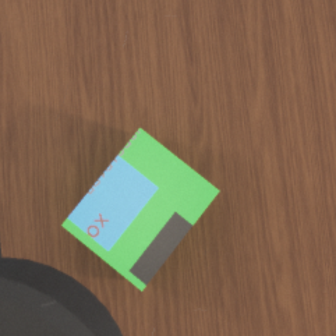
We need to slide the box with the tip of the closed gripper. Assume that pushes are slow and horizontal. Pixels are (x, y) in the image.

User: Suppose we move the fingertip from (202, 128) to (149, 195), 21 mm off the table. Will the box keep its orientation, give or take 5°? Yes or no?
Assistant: Yes
